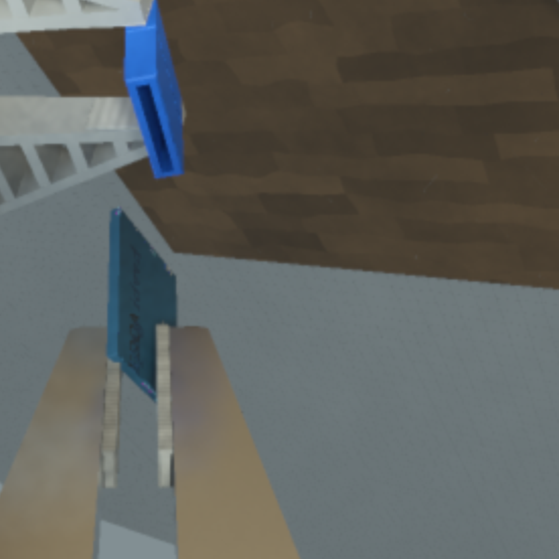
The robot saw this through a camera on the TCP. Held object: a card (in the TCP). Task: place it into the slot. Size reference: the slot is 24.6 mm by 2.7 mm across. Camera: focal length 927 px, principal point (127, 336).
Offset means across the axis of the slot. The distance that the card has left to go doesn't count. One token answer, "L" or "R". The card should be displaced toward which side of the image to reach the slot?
R
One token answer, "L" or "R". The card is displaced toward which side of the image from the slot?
L
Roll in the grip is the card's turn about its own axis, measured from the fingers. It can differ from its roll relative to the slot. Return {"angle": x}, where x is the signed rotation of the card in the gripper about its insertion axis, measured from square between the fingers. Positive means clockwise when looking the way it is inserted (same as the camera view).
{"angle": -26}
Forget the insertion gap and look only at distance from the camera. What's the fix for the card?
Move it toward the camera.
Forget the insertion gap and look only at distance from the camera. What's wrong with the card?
Too far from the camera.
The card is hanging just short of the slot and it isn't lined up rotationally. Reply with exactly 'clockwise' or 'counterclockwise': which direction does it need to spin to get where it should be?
clockwise
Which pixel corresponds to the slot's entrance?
(156, 130)
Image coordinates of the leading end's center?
(144, 244)
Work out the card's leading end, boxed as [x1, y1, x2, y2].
[110, 206, 176, 278]
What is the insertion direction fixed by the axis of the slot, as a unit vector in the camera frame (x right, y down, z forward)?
[0.01, -0.84, 0.54]
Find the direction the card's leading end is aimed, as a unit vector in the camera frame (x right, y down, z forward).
[0.01, -0.84, 0.54]
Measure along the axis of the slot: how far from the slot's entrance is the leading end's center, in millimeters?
24.4 mm
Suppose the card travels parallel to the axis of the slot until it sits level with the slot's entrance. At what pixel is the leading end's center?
(144, 152)
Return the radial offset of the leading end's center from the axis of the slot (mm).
6.5
